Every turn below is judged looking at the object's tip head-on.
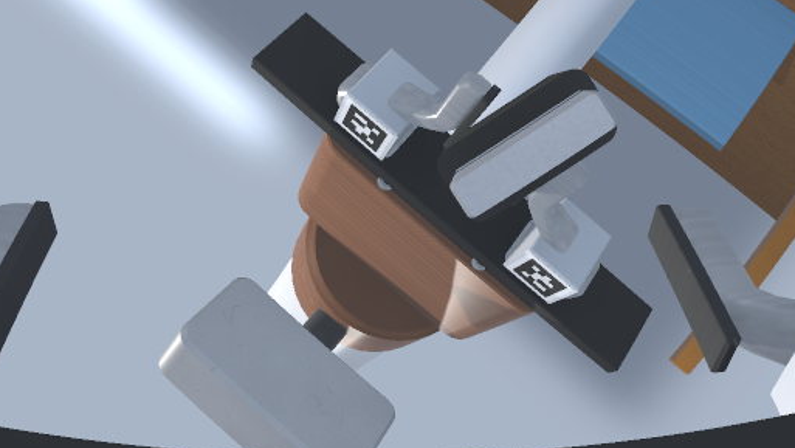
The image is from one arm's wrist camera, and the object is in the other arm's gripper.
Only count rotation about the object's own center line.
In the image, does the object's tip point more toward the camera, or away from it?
toward
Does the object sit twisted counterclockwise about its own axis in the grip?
no
